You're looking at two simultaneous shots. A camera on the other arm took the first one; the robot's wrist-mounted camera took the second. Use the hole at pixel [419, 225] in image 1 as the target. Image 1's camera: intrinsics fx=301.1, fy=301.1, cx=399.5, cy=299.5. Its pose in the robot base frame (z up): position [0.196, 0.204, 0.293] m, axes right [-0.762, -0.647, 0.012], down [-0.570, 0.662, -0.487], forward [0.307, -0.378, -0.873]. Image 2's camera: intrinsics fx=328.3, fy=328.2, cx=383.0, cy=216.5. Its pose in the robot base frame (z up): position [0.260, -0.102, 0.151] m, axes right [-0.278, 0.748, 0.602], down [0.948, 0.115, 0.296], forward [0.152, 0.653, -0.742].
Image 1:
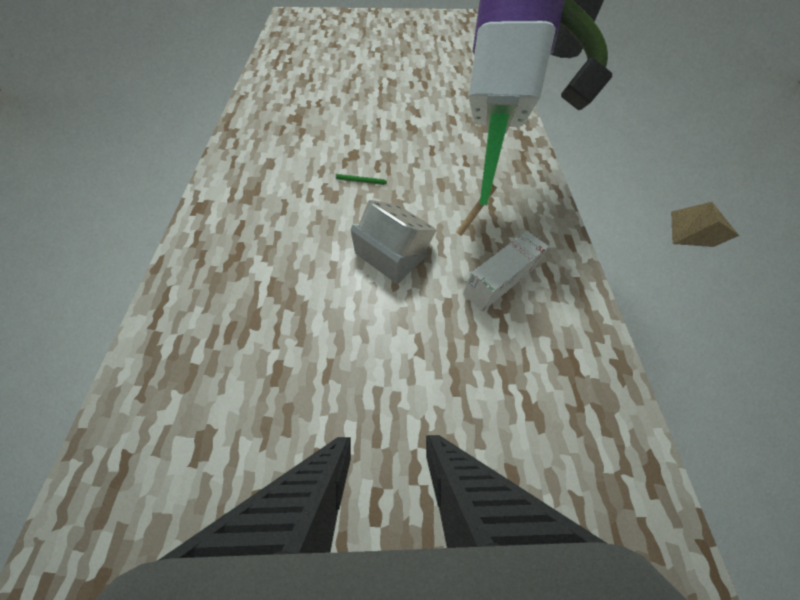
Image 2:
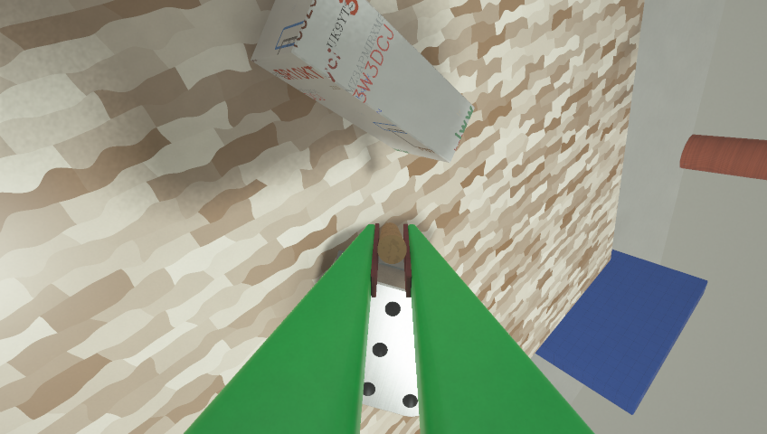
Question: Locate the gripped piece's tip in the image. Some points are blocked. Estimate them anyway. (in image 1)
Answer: [458, 233]
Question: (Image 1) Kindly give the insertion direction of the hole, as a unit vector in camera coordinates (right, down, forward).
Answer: [-0.43, 0.80, 0.42]
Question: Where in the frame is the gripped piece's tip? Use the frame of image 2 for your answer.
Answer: [390, 231]
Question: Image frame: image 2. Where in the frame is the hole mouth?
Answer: [392, 308]
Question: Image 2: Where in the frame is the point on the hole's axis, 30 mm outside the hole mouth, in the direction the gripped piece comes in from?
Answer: [392, 340]
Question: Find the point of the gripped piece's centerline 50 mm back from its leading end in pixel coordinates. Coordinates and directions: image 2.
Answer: [391, 245]
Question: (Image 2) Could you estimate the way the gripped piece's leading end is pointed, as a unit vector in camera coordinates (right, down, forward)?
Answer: [0.01, -0.04, 1.00]
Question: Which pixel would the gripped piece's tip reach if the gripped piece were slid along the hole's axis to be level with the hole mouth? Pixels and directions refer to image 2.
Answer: [390, 226]
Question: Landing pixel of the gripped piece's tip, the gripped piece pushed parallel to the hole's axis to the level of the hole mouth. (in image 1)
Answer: [453, 243]
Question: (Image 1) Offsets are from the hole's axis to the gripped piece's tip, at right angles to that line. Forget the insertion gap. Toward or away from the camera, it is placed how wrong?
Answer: Too much toward the camera
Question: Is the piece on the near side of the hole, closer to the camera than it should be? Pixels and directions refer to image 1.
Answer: Yes
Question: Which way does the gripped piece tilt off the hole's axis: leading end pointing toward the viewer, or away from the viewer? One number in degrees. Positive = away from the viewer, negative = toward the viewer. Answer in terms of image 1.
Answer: 1
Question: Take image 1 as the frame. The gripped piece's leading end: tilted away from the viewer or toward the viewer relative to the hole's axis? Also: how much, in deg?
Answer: Away, 1°
